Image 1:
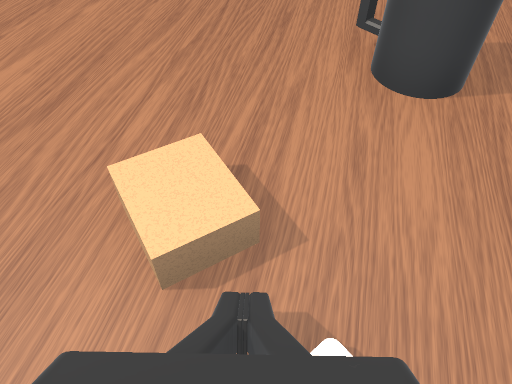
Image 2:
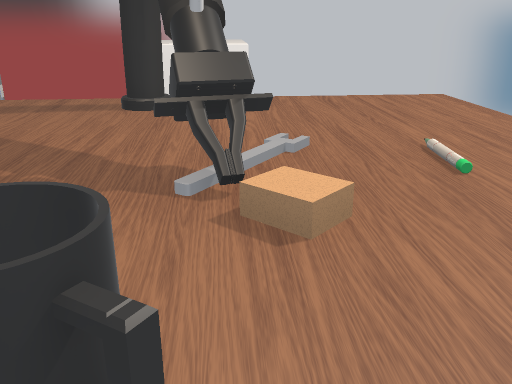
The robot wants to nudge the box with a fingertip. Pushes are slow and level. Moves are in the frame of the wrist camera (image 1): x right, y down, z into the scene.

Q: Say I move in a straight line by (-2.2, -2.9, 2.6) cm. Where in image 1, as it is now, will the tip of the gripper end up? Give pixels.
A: (202, 236)

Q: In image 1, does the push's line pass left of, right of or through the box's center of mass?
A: Through it

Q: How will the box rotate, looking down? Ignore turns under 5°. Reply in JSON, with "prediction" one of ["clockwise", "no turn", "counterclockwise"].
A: {"prediction": "no turn"}

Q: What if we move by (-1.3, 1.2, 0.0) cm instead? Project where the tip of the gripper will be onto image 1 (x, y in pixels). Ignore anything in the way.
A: (214, 337)

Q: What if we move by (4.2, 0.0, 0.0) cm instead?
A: (339, 309)

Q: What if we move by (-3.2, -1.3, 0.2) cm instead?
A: (172, 280)

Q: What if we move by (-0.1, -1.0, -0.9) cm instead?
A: (242, 291)
